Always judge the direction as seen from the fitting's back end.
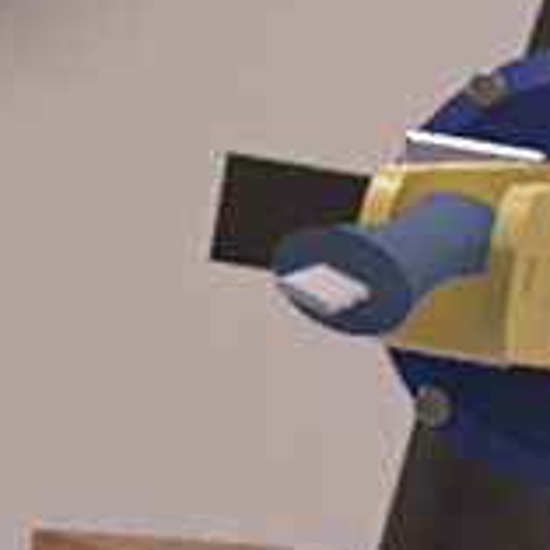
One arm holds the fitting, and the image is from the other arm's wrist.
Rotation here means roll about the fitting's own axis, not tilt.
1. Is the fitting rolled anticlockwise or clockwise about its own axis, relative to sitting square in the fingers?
Anticlockwise
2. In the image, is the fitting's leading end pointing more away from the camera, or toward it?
Toward
